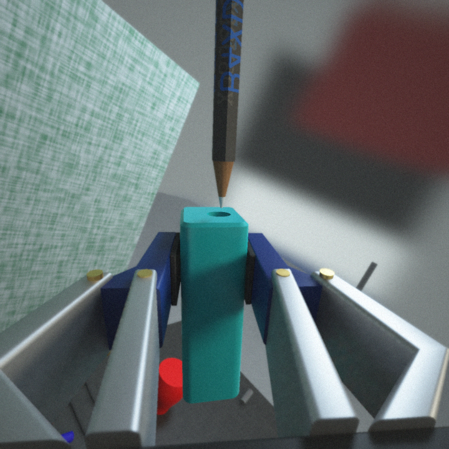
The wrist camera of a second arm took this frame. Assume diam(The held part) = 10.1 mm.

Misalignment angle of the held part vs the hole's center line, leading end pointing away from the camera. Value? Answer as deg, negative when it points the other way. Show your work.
Leading end at (221, 207)
50 mm back along its center line: (226, 74)
If it were straight, that would be at (225, 76)
The difference has a component of 2.4 px closer to the camera
At about 0.91 px/mm, that's 2.4 / 0.91 = 2.6 mm
Its back end leans asin(2.6 / 50) = 3° that way, so its leading end points farther from the camera
Answer: 3
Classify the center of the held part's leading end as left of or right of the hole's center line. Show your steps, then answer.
Leading end at (221, 207), hole at (218, 214)
Gap along the axis ≈ 4.5 mm
Pushed straight in, it lands at (221, 217)
Its miss has a component of 2.5 px right
Scale that way ≈ 2.24 px/mm
Offset = 2.5 / 2.24 = 1.1 mm
Answer: right
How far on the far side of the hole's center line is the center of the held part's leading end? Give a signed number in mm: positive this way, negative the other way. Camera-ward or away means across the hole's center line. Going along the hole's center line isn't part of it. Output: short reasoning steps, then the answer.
Leading end at (221, 207), hole at (218, 214)
Gap along the axis ≈ 4.5 mm
Pushed straight in, it lands at (221, 217)
Its miss has a component of 3.7 px closer to the camera
Scale that way ≈ 0.49 px/mm
Offset = 3.7 / 0.49 = 7.6 mm
Answer: -7.6
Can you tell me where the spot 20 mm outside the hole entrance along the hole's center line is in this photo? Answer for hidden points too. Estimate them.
(219, 169)
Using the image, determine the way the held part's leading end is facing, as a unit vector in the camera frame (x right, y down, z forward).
[-0.04, 0.95, 0.31]
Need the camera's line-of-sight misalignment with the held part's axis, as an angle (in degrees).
76 deg
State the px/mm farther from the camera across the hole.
0.5
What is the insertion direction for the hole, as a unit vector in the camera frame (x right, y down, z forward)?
[-0.03, 0.97, 0.25]
